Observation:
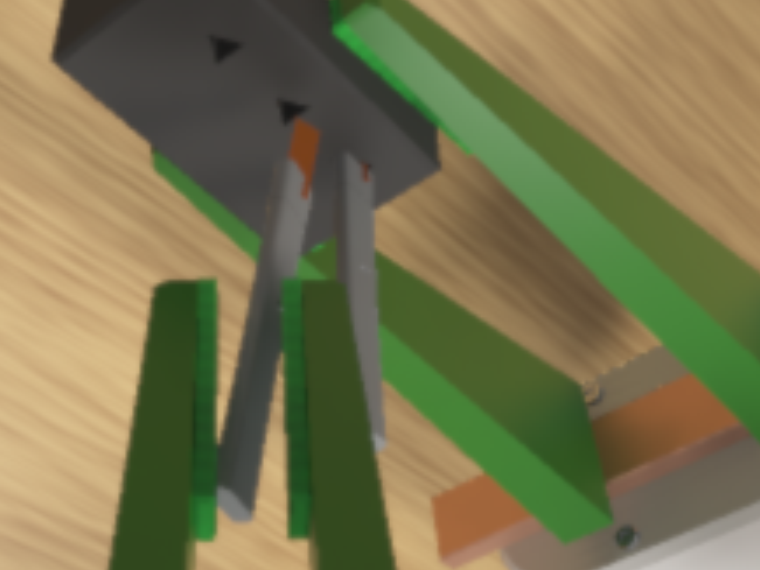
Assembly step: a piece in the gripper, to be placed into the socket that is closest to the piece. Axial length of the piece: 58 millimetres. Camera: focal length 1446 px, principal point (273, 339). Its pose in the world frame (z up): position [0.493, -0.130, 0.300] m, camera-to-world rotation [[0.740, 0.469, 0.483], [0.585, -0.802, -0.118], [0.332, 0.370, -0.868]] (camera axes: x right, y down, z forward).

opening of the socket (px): (289, 111)
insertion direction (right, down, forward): [0.01, -0.73, 0.68]
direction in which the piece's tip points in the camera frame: [0.15, -0.79, 0.59]
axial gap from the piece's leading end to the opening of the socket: 7 mm
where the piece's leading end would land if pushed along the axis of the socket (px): (303, 94)
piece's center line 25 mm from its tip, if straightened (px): (303, 259)
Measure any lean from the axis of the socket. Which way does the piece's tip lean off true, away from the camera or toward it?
Toward
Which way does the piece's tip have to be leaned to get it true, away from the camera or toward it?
Away
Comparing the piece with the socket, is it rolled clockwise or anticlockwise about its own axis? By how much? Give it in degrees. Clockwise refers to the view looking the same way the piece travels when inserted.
Can't tell exactly from this view: somewhere between 44.0° clockwise and 8.0° clockwise. A closer look or another angle would help.
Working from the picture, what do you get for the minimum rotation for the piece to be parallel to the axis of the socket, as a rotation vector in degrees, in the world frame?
[-10, 1, 1]
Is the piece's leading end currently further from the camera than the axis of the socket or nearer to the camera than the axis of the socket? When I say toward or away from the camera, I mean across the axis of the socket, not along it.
nearer
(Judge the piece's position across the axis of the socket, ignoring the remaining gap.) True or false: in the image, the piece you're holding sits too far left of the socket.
False
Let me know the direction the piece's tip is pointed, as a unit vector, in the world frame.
[0.03, 0.65, -0.76]
